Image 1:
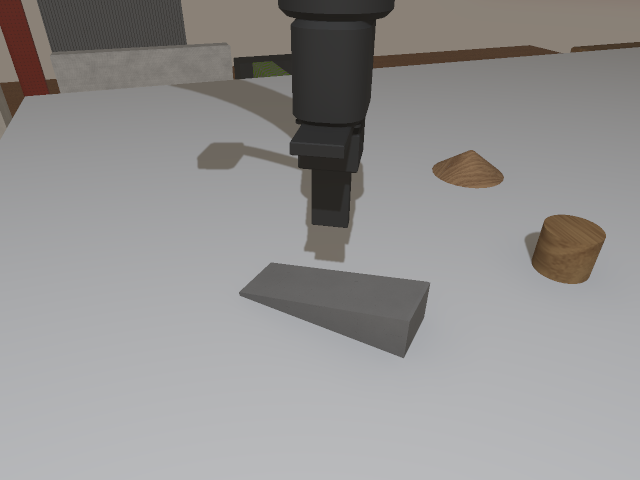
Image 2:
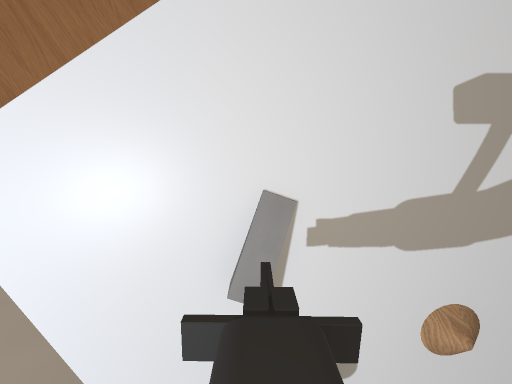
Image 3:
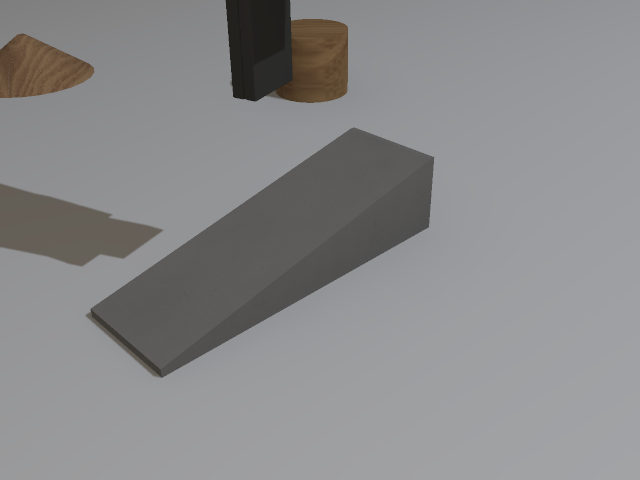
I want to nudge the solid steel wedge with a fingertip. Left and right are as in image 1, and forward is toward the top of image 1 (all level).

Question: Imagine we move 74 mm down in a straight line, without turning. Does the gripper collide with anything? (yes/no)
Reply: yes
